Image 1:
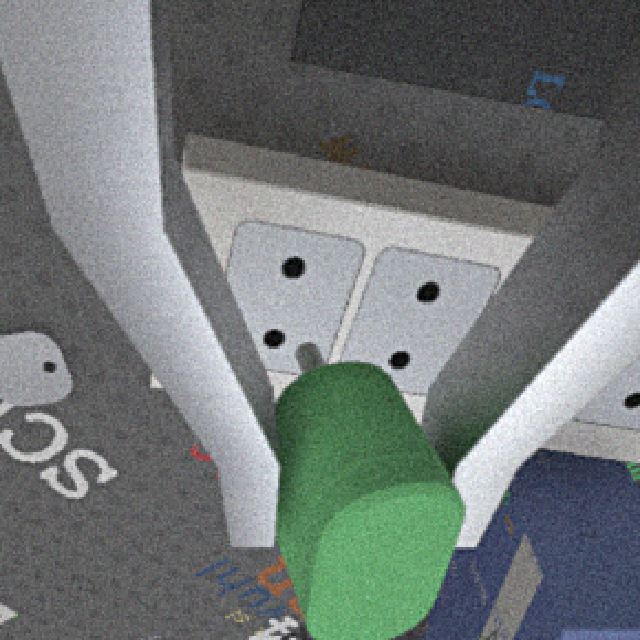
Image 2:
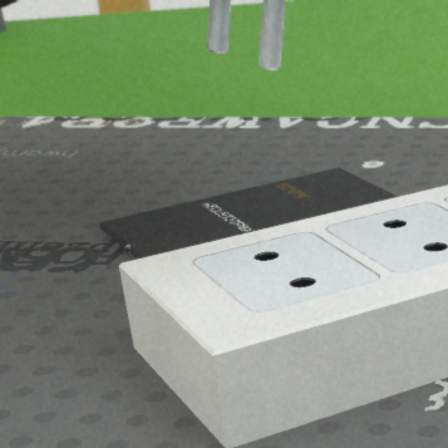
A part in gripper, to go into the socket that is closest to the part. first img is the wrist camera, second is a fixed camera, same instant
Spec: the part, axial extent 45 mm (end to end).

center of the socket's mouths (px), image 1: (283,304)
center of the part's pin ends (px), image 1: (301,392)
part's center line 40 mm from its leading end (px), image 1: (372,552)
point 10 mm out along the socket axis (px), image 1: (286,327)
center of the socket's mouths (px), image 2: (284,268)
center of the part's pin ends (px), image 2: (242,60)
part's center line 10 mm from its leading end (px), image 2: (246,10)
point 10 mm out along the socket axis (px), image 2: (278,225)
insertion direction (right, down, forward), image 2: [0.04, 0.90, 0.43]
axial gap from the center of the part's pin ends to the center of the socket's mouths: 45 mm
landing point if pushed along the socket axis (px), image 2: (268,261)
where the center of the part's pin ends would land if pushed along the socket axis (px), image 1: (286,279)
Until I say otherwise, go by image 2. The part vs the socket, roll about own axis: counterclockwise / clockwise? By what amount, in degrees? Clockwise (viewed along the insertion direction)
counterclockwise, 11 degrees
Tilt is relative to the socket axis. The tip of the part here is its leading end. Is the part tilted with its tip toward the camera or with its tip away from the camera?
It's tilted 4° with its tip toward the camera.
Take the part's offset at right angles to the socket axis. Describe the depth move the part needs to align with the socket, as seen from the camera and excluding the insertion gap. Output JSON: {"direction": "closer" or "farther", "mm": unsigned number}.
{"direction": "closer", "mm": 6}
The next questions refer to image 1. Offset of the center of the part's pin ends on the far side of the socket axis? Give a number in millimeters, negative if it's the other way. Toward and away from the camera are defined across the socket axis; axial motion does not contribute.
-6
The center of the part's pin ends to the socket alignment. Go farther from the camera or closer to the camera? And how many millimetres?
farther, 6 mm
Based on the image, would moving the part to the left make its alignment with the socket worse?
No
